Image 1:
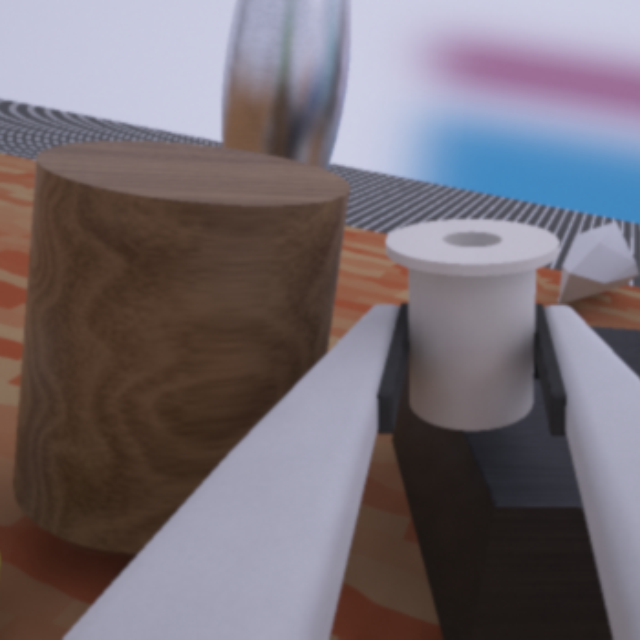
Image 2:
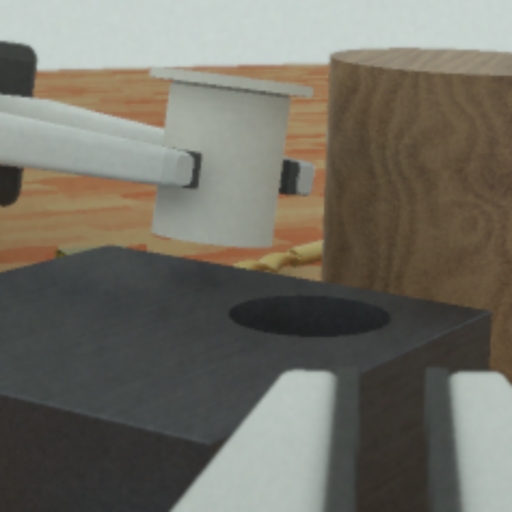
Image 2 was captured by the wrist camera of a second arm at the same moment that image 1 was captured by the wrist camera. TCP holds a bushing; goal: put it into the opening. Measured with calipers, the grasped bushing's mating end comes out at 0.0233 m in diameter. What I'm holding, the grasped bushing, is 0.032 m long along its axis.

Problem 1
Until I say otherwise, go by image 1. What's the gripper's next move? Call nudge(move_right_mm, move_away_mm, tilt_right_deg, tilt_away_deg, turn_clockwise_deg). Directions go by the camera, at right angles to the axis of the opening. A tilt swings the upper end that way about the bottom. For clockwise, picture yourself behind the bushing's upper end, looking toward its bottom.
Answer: nudge(8.4, 40.8, 9, 2, 0)
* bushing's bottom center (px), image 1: [471, 399]
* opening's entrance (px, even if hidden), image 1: [519, 354]
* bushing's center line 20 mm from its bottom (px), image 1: [471, 299]
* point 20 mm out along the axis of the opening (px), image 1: [533, 275]
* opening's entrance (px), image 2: [309, 315]
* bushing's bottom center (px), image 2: [211, 238]
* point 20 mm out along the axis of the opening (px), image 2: [313, 200]
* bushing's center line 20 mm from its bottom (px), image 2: [224, 136]
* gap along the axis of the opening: 4.9 mm
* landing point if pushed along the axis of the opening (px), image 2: [210, 263]
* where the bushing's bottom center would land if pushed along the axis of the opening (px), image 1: [467, 423]

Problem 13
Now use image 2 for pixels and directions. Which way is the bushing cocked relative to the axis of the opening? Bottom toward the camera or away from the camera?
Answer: toward

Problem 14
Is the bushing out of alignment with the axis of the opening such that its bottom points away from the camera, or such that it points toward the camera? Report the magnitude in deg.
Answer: 7° toward

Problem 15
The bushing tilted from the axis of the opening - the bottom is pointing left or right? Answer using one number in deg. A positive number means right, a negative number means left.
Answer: -5
